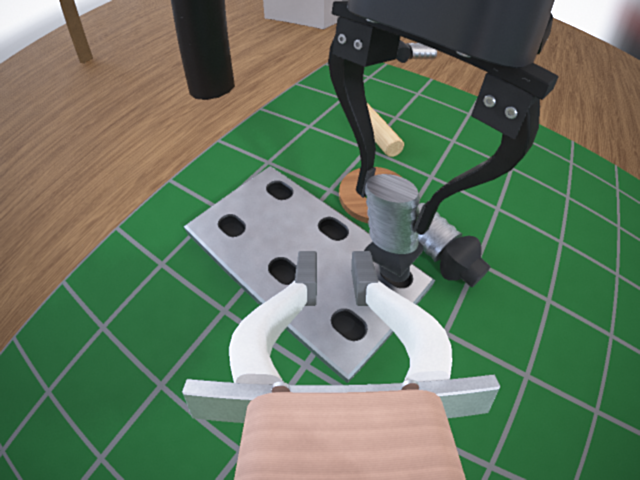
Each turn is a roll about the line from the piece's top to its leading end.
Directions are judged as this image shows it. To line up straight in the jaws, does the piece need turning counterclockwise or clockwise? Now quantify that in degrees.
0°
